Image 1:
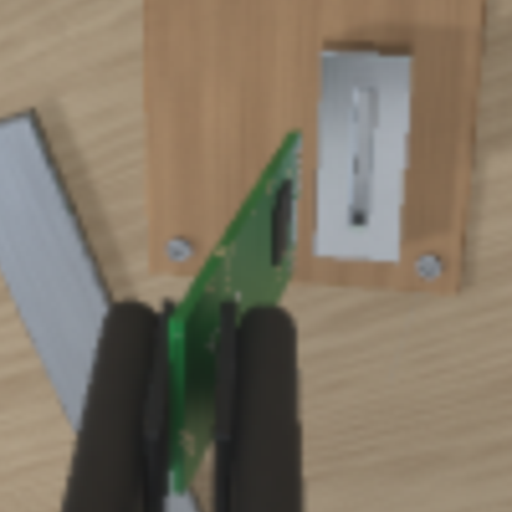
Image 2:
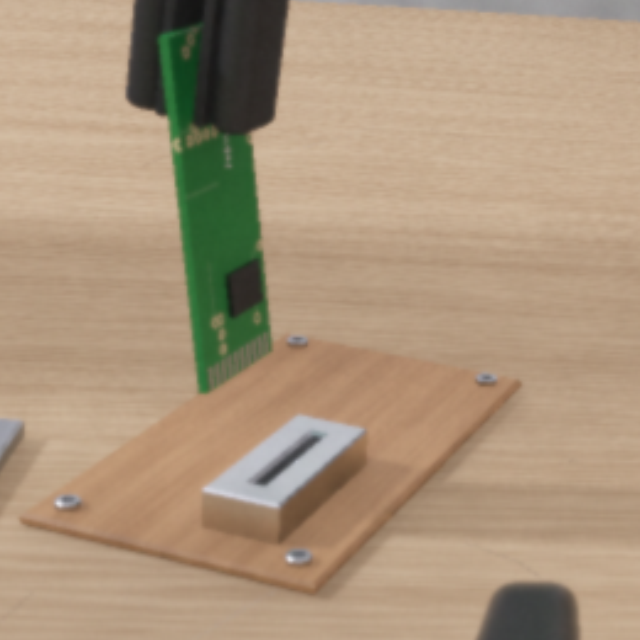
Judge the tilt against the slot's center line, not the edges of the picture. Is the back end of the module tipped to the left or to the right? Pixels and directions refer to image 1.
left
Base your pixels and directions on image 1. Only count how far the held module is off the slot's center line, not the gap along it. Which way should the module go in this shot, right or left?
It should go right.
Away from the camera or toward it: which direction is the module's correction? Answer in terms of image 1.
Toward the camera.
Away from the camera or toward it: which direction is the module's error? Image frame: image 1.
Away from the camera.
